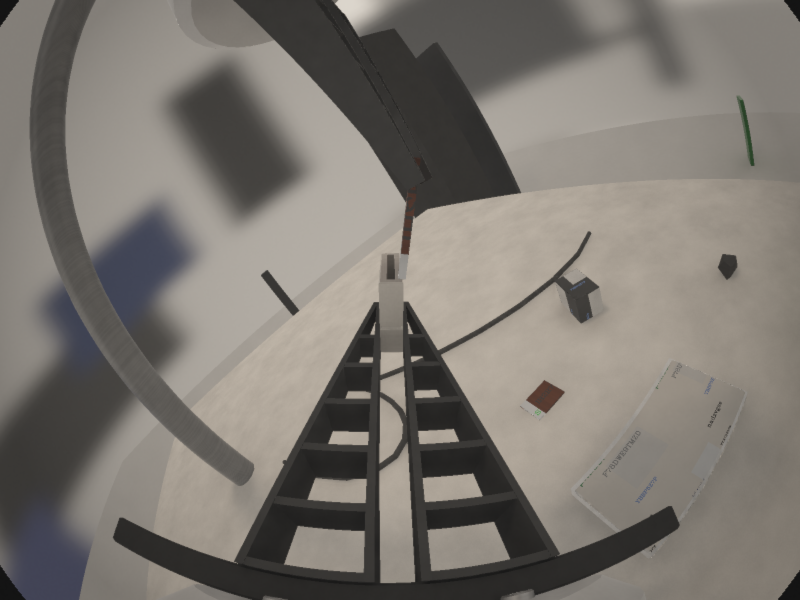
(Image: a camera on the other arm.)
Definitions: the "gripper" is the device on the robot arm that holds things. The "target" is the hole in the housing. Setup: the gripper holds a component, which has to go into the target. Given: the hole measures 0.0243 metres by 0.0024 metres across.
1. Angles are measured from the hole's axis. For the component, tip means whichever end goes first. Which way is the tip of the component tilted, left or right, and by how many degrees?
Left, 6 degrees
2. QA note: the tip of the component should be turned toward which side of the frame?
Right
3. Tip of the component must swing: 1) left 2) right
2
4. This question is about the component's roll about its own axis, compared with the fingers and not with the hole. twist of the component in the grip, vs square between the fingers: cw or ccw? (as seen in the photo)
ccw
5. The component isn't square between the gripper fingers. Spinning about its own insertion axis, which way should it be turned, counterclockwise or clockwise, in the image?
clockwise
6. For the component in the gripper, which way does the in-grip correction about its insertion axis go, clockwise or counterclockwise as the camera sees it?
clockwise
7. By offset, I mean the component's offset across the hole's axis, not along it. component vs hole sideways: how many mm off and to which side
3.6 mm, right
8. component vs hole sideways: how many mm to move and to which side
3.6 mm, left
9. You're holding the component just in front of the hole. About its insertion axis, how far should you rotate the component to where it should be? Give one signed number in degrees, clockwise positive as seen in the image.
-3°
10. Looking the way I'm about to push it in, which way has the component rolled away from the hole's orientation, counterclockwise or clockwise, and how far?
Clockwise, 3°.
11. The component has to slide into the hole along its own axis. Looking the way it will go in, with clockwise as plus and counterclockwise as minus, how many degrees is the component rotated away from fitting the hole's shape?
+3°
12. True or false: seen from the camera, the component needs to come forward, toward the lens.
False
